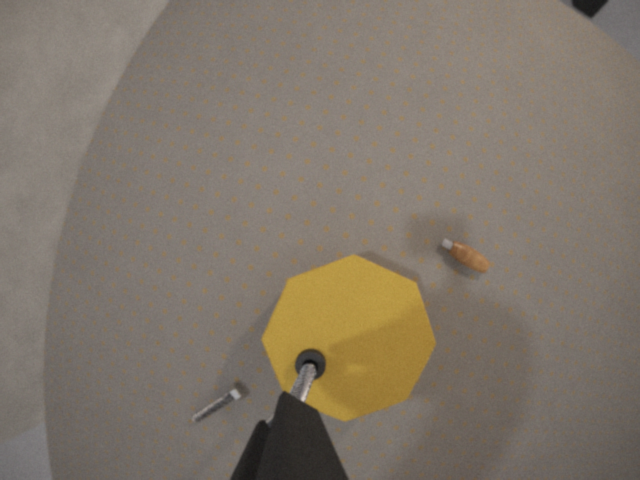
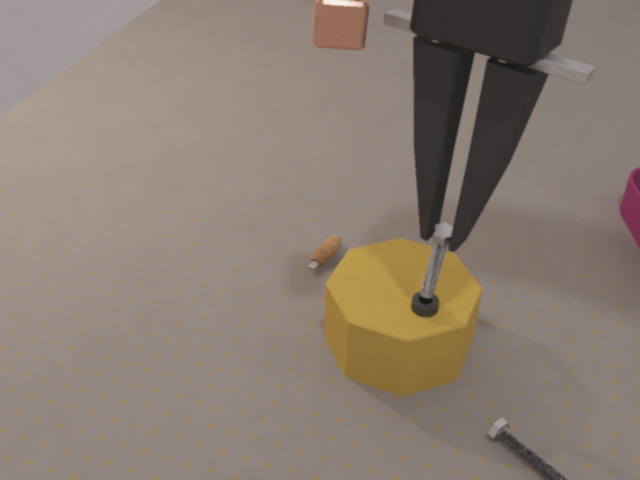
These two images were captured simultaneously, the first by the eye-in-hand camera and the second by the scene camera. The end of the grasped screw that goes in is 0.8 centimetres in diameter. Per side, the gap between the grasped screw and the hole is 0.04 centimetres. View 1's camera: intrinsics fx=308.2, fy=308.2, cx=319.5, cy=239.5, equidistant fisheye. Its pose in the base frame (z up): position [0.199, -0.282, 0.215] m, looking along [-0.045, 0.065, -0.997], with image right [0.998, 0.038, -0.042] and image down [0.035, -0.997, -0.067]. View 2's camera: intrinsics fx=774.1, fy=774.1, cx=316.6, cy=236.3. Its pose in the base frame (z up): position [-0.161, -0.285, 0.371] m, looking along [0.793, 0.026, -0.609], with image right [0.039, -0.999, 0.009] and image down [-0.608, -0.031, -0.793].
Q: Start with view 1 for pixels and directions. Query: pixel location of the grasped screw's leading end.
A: (309, 370)
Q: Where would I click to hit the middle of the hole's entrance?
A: (310, 366)
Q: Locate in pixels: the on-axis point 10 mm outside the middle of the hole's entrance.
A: (308, 373)
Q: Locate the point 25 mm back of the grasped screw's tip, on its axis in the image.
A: (299, 393)
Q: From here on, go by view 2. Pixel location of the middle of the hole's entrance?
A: (425, 299)
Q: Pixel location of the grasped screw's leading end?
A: (426, 293)
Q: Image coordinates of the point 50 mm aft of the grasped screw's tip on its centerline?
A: (444, 233)
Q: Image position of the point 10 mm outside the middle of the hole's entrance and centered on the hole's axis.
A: (427, 287)
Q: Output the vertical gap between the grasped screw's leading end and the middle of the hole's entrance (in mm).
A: 5.1 mm
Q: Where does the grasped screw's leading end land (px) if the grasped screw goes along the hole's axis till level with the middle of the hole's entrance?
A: (426, 299)
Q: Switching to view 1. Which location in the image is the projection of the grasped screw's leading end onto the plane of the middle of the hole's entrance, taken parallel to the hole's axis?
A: (309, 367)
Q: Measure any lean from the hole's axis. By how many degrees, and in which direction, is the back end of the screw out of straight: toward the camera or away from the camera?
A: 6.1°, away from the camera
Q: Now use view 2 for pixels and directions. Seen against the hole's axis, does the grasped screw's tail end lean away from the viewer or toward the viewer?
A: Toward
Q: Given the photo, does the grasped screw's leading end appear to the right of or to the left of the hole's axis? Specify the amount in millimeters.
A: Right, 0.3 mm
